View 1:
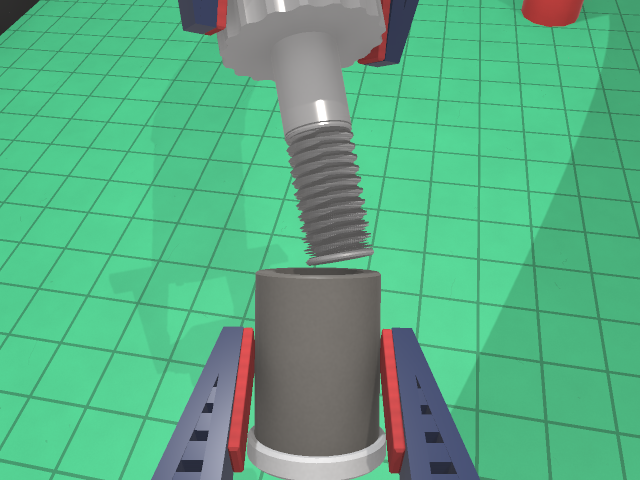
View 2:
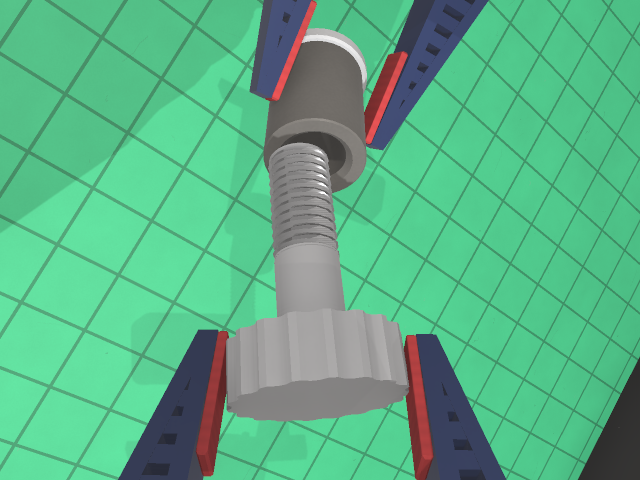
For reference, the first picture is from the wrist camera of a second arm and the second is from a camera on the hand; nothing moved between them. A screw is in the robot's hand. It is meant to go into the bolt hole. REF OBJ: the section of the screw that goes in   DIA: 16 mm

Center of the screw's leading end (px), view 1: [340, 260]
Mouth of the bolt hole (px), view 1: [318, 271]
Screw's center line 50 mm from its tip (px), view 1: [303, 47]
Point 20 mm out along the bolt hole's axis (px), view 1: [319, 181]
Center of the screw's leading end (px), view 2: [298, 160]
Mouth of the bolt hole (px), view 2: [314, 160]
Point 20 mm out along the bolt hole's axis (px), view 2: [313, 215]
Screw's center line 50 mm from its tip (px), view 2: [314, 342]
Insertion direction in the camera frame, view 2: [0.02, -0.78, 0.63]
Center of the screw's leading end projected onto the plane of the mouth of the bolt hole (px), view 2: [298, 153]
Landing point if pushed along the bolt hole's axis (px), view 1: [340, 271]
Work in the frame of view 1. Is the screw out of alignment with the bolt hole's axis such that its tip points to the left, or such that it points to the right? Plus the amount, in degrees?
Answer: Right, 10.4 deg
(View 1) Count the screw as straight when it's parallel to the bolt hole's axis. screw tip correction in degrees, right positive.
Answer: -10.4
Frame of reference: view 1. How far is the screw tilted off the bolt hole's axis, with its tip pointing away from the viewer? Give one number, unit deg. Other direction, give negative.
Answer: -5.7
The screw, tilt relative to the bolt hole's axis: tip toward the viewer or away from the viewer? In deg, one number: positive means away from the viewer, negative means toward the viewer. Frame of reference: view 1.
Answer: -5.7
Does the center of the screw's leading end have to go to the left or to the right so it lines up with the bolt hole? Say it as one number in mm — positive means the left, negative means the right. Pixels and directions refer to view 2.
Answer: -4
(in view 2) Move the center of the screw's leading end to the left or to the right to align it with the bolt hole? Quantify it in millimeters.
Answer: Right, 4 mm
